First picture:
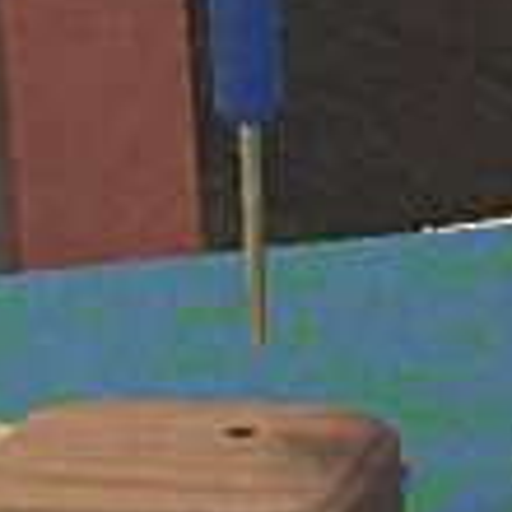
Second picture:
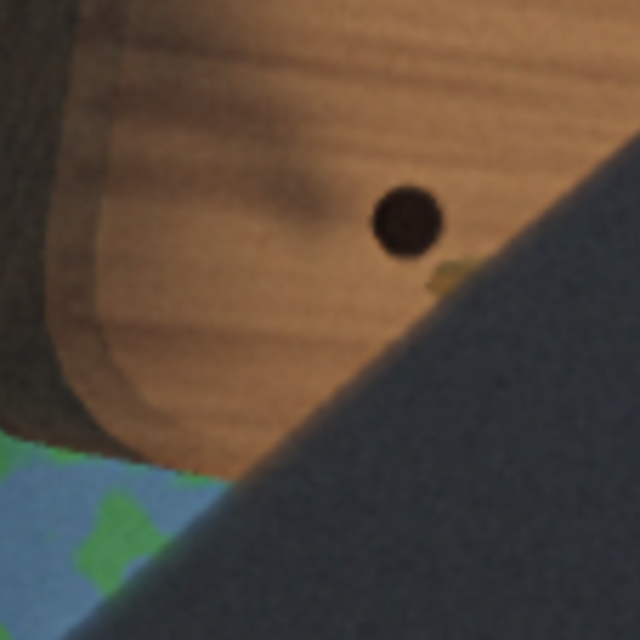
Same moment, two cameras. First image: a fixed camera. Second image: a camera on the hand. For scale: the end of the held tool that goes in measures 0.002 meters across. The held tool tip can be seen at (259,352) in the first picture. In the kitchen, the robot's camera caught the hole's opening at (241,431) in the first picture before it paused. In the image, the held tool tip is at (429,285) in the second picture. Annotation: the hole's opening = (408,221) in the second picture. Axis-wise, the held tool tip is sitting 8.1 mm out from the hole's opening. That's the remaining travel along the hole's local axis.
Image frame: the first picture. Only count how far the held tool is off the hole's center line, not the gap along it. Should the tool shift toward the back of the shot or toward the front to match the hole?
Toward the front
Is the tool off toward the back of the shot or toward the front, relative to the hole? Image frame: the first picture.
Toward the back
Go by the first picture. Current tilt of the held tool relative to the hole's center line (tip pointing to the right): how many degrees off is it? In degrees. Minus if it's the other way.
-1
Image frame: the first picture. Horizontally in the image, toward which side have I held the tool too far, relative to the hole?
The right.
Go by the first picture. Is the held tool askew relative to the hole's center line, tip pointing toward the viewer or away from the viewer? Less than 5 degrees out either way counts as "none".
none
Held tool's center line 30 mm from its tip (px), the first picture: (247,85)
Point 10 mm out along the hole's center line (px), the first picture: (234,343)
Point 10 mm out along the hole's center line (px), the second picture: (490,217)
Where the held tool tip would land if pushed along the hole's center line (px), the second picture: (365,285)
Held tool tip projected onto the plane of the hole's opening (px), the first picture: (264,423)
